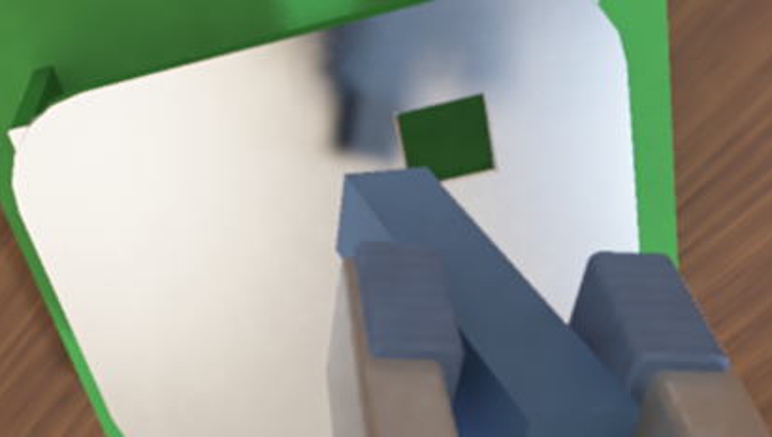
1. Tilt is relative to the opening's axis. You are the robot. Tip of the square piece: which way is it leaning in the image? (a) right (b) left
b
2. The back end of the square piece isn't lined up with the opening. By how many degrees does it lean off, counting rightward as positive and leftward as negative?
+15°
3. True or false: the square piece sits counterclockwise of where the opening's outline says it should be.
False.
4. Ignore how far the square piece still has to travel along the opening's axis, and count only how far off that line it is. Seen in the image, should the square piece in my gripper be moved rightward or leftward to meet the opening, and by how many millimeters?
Rightward, 9.7 mm
